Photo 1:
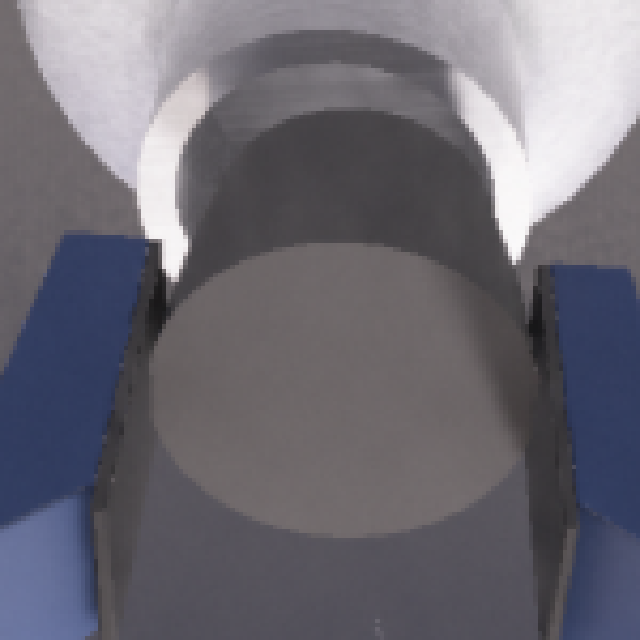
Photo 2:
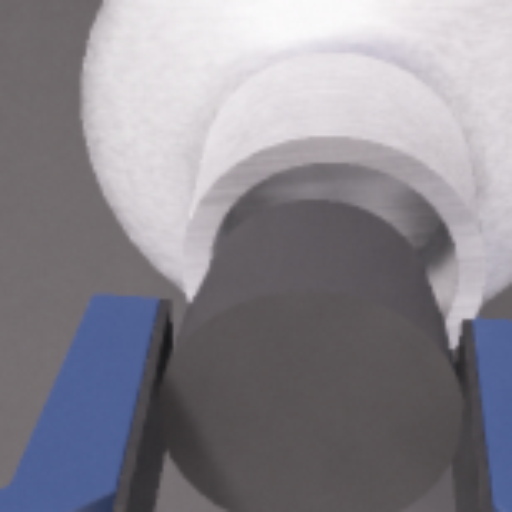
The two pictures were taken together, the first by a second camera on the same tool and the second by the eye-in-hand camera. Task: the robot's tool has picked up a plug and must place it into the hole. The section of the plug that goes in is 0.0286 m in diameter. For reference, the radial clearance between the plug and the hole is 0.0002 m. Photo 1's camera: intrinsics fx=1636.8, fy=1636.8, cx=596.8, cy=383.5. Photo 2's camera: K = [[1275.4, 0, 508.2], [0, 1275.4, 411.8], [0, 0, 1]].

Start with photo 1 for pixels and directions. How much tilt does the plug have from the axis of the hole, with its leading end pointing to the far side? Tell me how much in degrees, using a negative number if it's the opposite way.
0
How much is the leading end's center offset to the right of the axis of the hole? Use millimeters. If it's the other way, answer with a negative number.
1.8
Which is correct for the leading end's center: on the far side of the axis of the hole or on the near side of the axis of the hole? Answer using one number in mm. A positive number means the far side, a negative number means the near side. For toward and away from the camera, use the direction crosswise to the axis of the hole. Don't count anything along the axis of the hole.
-0.4
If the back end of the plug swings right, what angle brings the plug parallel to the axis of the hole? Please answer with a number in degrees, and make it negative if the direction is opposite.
0
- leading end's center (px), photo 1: [355, 230]
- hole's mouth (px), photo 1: [337, 204]
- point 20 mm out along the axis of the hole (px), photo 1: [327, 341]
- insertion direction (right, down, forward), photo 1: [-0.08, -0.65, 0.76]
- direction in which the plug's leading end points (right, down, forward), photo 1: [-0.08, -0.65, 0.76]
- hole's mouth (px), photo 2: [335, 275]
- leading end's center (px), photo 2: [319, 297]
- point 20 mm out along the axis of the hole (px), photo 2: [332, 373]
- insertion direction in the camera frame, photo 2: [-0.09, -0.60, 0.79]
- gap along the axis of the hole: 4.6 mm
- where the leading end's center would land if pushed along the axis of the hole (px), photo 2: [320, 277]
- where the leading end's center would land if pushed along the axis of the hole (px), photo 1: [356, 202]
